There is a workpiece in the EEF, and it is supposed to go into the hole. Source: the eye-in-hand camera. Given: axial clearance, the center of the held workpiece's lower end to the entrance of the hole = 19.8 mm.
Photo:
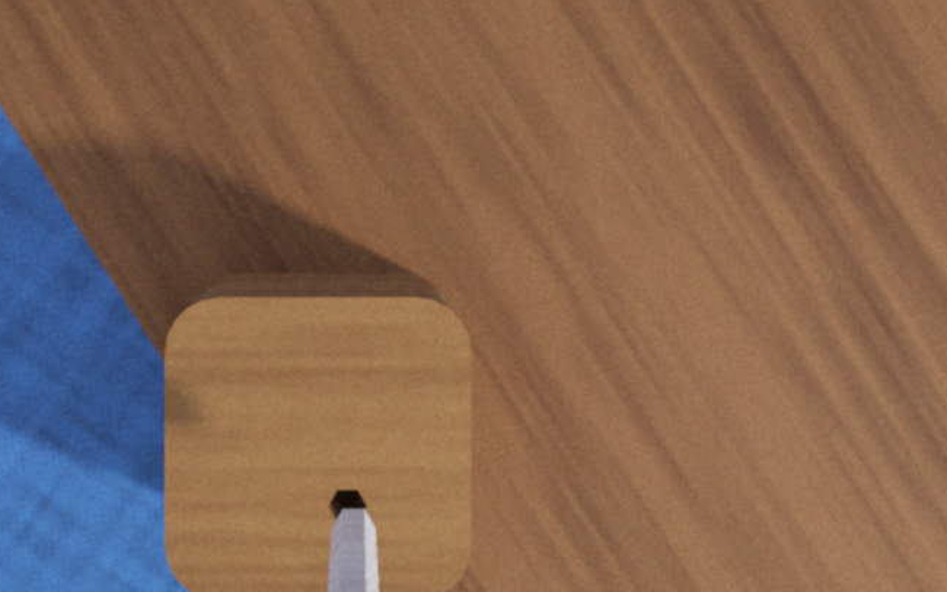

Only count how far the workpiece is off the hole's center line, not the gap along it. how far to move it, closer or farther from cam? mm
farther, 3.6 mm

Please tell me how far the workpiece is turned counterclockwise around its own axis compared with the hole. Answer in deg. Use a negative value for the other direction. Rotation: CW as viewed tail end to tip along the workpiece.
0

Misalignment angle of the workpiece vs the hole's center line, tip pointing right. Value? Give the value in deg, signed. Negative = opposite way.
0

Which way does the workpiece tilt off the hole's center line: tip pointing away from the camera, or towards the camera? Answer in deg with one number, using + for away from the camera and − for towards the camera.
0
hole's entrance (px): (347, 506)
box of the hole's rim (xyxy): [328, 489, 366, 524]
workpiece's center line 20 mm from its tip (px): (353, 576)
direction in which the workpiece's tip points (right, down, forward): [0.01, 0.00, 1.00]
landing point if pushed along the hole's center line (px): (353, 488)
